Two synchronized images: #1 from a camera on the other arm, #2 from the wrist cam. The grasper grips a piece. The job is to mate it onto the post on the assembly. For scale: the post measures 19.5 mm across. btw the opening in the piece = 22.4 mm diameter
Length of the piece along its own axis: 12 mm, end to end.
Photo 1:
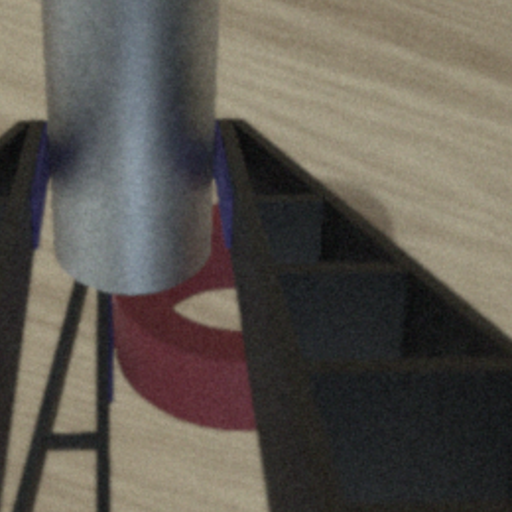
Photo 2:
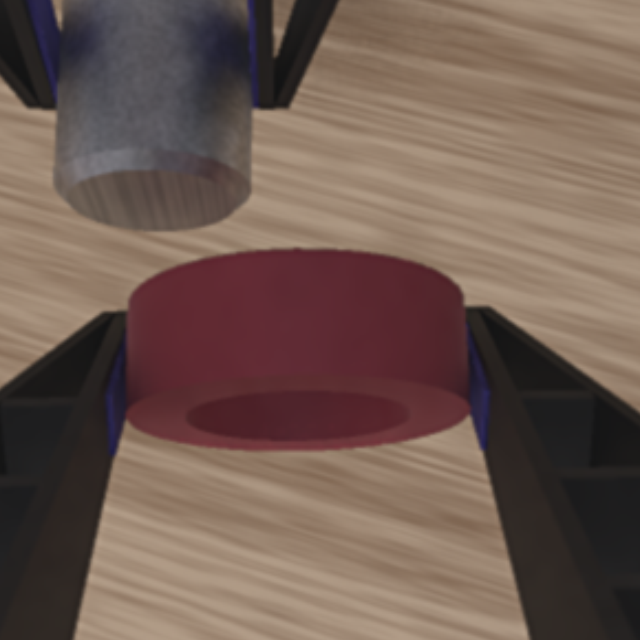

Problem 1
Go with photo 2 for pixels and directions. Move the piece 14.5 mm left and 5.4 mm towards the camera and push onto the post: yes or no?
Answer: Yes. It's already straight, so go ahead.
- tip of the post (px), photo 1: [132, 252]
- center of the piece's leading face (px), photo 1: [238, 273]
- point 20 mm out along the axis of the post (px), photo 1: [133, 370]
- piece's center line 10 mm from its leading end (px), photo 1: [236, 331]
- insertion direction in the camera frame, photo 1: [0.01, -0.85, -0.52]
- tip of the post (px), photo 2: [152, 202]
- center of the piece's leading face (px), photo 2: [296, 304]
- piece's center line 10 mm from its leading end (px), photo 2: [298, 400]
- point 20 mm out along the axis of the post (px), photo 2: [146, 400]
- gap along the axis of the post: 8.7 mm
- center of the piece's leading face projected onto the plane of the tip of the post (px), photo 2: [296, 224]
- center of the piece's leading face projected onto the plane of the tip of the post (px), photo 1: [241, 221]
